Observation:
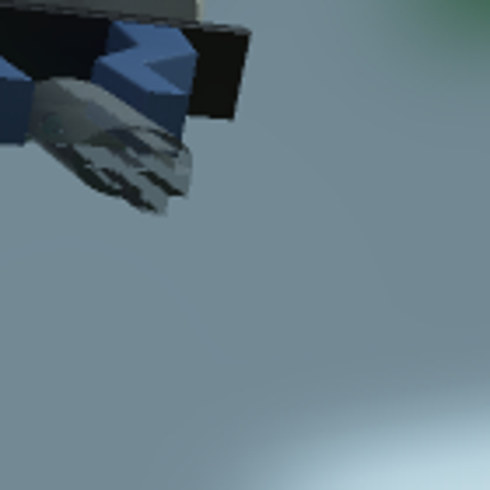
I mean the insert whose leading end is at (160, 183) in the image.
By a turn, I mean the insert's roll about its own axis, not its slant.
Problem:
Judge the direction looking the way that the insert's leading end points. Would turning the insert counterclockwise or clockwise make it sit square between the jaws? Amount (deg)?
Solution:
0°

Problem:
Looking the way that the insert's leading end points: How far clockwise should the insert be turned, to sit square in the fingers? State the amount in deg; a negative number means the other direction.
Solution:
0
